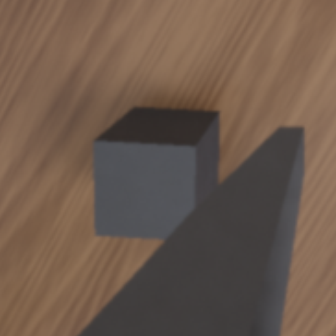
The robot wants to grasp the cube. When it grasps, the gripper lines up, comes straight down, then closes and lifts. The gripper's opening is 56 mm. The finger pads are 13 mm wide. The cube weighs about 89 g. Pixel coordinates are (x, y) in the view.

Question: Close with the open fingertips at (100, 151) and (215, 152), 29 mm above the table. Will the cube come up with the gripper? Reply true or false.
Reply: true
